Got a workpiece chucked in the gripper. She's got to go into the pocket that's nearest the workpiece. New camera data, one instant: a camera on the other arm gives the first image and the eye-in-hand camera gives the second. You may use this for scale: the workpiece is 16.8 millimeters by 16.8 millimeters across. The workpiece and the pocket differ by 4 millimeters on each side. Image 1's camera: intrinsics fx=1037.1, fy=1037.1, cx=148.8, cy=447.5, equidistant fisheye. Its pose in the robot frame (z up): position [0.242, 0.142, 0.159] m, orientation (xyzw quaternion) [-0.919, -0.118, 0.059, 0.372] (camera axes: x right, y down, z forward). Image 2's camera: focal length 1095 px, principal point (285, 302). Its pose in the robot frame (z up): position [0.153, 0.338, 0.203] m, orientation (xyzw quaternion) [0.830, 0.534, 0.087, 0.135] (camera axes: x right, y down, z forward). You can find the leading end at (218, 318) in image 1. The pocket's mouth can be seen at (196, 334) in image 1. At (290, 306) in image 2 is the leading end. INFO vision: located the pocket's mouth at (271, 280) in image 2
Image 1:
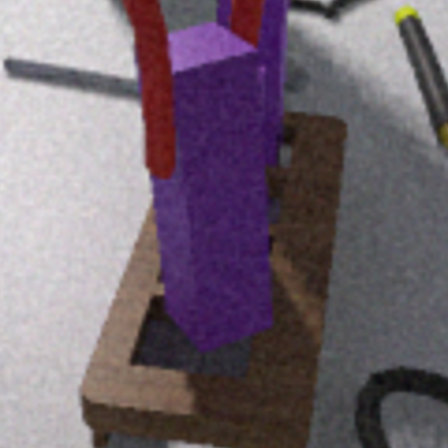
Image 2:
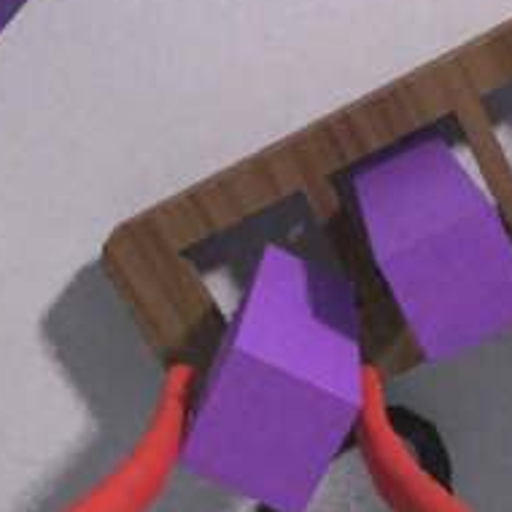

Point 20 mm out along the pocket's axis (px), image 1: (197, 259)
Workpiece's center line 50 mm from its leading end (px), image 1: (200, 109)
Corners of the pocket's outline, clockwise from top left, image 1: (151, 293), (260, 306), (245, 379), (127, 364)
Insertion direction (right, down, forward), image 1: [0.02, 0.70, 0.72]
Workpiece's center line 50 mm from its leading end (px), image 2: (273, 399)
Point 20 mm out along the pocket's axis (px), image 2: (270, 317)
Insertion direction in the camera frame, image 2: [0.00, -0.32, 0.95]
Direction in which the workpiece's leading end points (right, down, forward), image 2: [0.05, -0.24, 0.97]
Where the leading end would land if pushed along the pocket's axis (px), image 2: (290, 299)
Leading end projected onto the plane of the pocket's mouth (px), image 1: (218, 333)
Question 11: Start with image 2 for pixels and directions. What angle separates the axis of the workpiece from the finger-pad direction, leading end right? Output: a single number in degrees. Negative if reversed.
3
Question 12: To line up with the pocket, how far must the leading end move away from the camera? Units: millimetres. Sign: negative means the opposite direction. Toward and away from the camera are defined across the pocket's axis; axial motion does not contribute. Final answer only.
-3.5
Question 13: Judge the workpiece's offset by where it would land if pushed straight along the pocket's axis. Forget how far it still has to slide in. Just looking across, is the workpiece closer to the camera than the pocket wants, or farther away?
farther away
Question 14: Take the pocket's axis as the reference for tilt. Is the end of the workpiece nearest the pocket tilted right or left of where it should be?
right
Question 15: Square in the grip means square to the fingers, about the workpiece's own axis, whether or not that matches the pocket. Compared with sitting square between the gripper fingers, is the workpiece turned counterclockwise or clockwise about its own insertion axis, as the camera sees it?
Clockwise
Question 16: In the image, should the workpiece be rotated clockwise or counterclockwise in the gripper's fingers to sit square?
counterclockwise
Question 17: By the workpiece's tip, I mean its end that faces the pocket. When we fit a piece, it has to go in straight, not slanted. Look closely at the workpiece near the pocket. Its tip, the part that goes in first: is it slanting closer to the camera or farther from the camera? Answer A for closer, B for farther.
B
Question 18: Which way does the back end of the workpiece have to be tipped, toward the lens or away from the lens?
Away from the lens
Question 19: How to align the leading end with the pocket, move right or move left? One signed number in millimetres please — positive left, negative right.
3.4
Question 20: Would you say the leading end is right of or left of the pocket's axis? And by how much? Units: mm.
Right, 3.4 mm
